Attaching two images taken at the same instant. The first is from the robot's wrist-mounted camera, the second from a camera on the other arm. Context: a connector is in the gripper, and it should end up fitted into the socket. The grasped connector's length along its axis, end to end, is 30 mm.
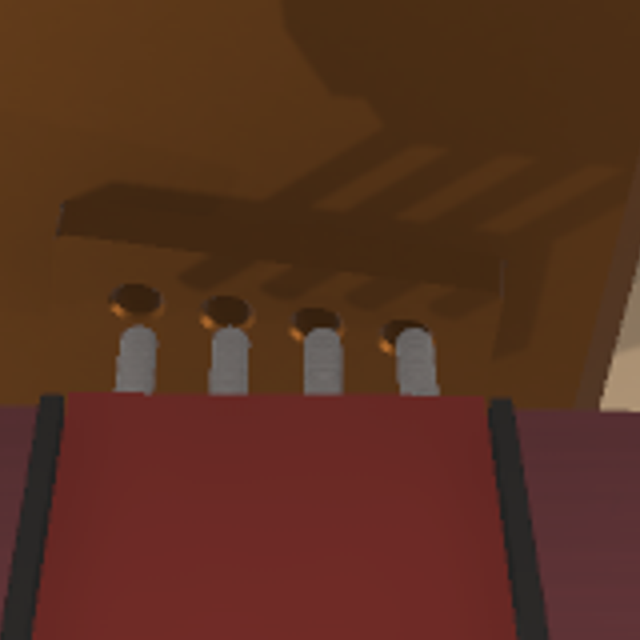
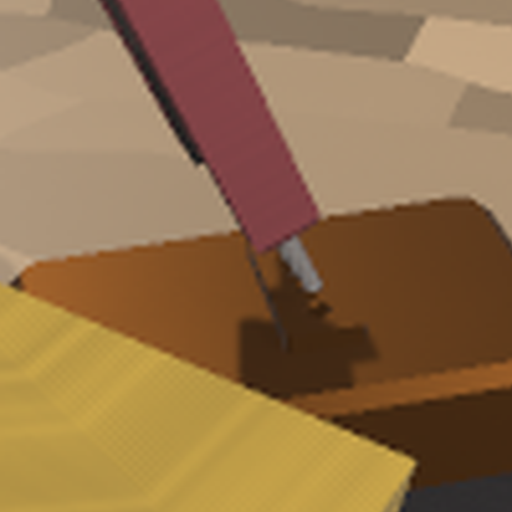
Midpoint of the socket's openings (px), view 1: (271, 320)
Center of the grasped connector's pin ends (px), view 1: (276, 343)
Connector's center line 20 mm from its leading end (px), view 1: (275, 569)
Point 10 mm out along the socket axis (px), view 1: (254, 472)
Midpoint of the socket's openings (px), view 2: (304, 277)
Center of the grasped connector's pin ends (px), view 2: (295, 261)
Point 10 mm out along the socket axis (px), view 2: (299, 205)
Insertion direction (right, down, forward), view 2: [0.07, 0.92, 0.38]
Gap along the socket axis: 2.2 mm
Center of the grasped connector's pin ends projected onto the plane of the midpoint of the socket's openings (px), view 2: (296, 276)
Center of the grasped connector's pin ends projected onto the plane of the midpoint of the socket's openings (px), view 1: (280, 311)

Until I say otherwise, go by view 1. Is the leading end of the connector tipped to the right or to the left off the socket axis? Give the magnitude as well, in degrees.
Left, 3°

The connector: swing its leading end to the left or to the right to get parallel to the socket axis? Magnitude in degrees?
Right, 3°

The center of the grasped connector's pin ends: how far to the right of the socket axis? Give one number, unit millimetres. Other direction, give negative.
0.4

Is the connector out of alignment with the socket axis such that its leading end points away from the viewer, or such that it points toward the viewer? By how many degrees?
Away, 21°

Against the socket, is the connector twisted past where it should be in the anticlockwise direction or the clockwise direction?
anticlockwise

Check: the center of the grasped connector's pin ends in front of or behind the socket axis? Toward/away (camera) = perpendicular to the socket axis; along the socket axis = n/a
In front

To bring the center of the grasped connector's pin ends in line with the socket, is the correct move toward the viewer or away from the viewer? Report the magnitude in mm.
Away, 0.9 mm
